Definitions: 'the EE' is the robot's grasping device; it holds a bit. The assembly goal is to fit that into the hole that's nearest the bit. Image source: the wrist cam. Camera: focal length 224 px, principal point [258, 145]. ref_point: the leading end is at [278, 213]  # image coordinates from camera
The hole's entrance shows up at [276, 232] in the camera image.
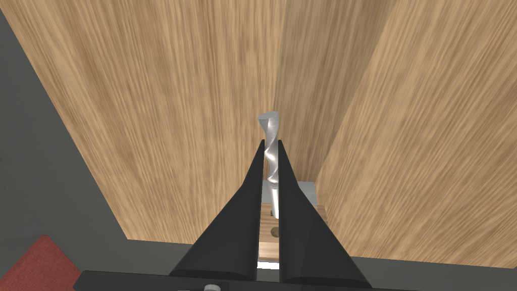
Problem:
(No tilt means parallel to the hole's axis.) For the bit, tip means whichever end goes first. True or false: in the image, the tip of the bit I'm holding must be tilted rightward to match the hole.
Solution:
False
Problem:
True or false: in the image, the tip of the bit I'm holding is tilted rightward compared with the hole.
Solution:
True
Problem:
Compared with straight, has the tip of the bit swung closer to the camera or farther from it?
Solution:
farther
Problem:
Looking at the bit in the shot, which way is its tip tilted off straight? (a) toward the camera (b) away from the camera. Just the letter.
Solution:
b
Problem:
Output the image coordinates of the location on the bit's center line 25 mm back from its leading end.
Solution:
[277, 201]
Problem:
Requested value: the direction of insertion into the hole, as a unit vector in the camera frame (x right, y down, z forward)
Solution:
[0.01, 0.81, 0.58]
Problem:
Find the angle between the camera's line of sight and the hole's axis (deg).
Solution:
33°
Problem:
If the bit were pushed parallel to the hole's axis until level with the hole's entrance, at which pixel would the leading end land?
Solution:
[277, 230]
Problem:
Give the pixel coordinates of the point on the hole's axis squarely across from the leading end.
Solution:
[277, 214]
